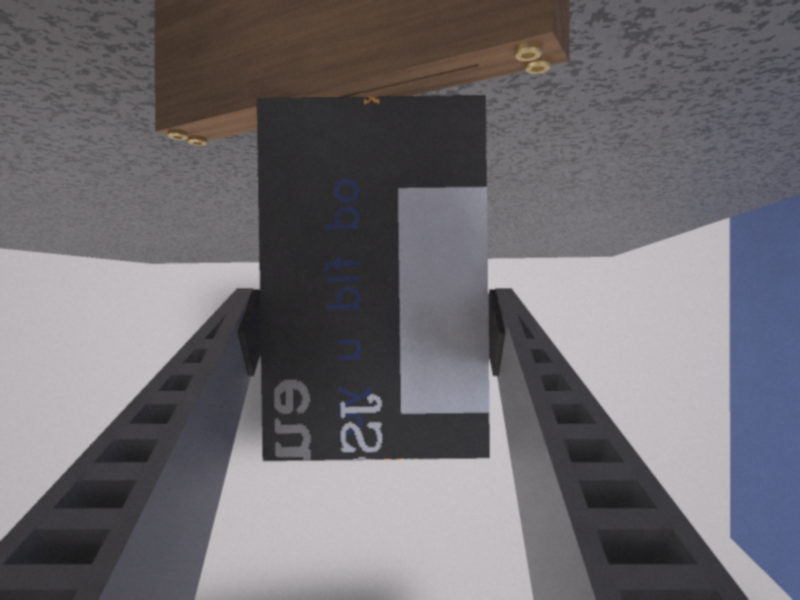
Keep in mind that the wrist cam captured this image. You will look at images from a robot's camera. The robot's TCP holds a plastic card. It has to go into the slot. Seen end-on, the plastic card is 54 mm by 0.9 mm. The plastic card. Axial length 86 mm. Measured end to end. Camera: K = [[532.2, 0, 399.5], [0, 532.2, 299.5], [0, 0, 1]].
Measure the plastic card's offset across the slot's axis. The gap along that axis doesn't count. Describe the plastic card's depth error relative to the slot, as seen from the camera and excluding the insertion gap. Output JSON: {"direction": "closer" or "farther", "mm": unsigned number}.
{"direction": "farther", "mm": 1}
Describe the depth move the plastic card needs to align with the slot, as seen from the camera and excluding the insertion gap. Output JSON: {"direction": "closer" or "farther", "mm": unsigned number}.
{"direction": "closer", "mm": 1}
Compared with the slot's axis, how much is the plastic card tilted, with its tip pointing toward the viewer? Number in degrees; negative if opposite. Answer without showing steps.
0
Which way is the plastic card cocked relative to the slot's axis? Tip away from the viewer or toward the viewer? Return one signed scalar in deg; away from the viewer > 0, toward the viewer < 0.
0
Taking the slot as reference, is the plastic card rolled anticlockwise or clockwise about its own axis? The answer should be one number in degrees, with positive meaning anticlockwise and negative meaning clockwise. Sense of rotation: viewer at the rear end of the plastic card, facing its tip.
-30
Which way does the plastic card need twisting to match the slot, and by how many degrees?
Counterclockwise, 30°
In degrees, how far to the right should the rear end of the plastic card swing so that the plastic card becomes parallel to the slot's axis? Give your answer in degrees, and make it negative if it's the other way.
-1
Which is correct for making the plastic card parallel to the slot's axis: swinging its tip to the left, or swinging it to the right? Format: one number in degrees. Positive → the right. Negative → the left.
1
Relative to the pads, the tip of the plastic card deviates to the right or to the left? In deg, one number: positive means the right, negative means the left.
-1
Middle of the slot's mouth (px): (367, 92)
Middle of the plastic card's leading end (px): (371, 96)
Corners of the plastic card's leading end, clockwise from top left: (262, 97), (480, 94), (479, 96), (263, 98)
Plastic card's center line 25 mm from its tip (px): (372, 202)
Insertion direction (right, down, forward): [0.00, -1.00, 0.00]
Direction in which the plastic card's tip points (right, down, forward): [-0.01, -1.00, -0.01]
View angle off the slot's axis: 69°
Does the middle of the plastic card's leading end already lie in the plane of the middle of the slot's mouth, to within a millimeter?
Yes
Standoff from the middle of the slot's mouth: 0 mm
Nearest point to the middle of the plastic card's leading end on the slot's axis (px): (367, 94)
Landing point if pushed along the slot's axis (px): (371, 94)
